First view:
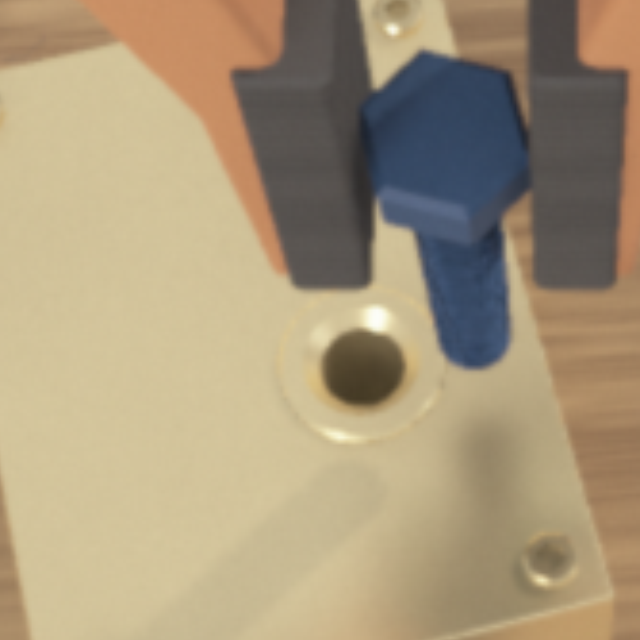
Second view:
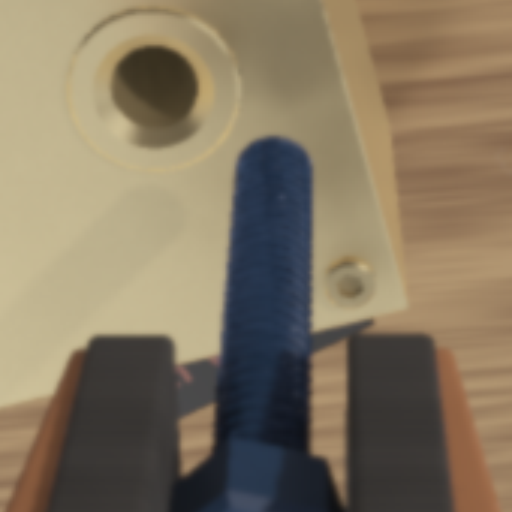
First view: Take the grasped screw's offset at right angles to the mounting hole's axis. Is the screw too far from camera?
No
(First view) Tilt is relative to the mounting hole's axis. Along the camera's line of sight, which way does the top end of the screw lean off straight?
Toward the camera
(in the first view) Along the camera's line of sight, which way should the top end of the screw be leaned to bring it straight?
Away from the camera
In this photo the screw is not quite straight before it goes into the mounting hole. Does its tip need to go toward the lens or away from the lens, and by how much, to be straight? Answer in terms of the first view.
Toward the lens, 8°
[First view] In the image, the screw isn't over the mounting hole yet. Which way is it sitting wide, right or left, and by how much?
Right, 12.4 mm
